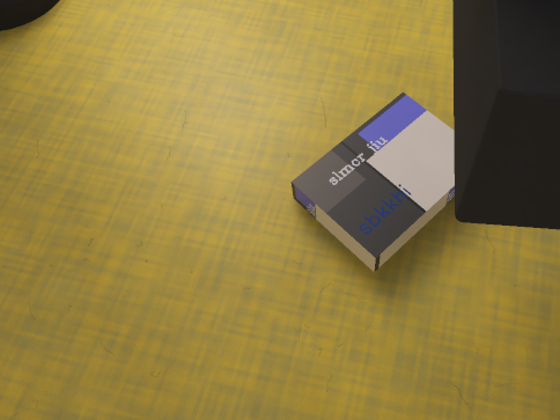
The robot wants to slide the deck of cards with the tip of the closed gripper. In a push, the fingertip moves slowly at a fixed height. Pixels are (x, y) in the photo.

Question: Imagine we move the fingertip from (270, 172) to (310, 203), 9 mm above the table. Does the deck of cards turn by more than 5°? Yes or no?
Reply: Yes
